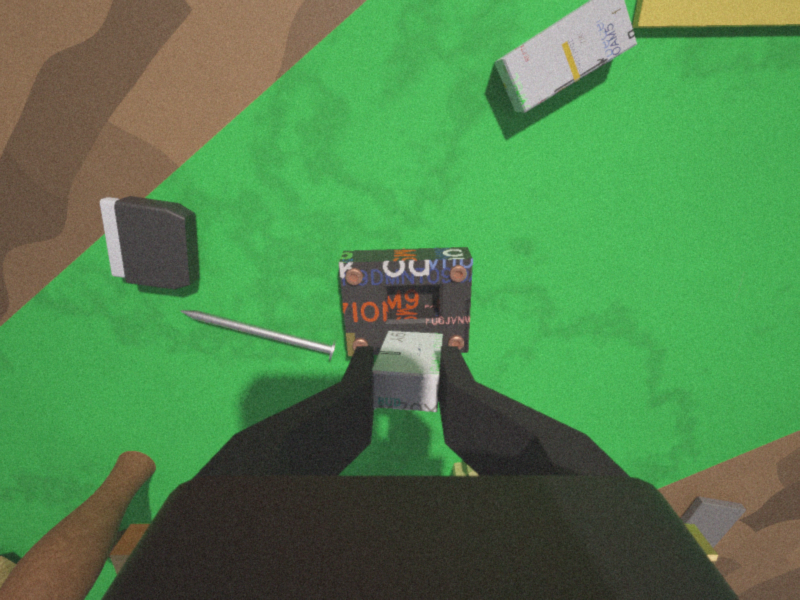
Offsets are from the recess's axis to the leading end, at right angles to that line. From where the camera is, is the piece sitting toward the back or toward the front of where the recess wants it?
back
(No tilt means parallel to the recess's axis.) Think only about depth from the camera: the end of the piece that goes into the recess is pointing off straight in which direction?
Away from the camera
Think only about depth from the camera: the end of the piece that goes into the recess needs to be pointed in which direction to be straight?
Toward the camera
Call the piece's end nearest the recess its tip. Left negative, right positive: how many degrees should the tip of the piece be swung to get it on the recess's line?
-7°
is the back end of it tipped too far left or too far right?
left
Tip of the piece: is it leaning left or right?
Right.
